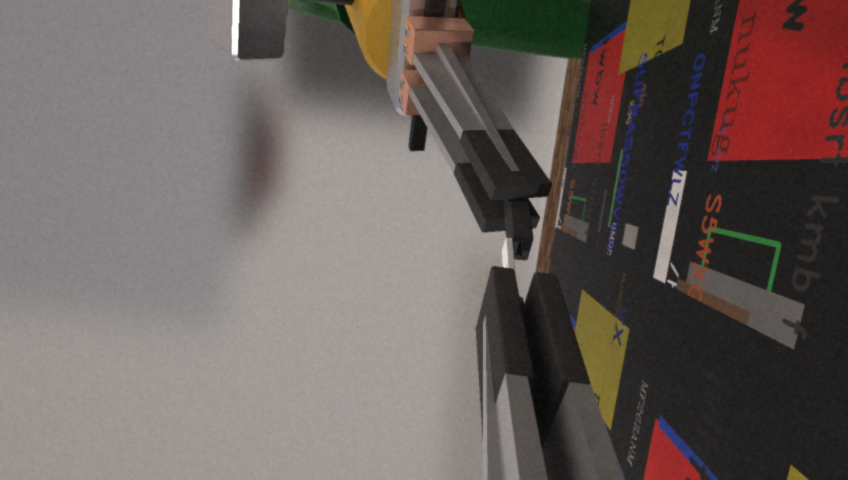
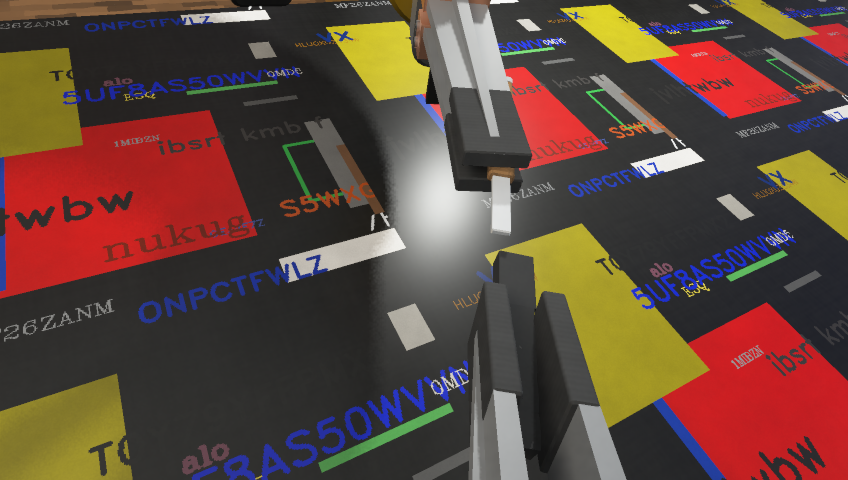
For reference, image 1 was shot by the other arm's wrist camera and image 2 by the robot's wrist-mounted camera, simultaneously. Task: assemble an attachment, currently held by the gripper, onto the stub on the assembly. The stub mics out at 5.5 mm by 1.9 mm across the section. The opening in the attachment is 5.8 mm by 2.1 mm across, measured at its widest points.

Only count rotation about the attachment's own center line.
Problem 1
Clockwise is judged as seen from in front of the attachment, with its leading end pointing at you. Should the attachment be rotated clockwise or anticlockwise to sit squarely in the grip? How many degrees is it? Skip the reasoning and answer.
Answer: Clockwise, 3.2°
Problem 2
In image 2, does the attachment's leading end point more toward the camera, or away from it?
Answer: Away
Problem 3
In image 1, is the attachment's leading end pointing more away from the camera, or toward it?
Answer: Toward
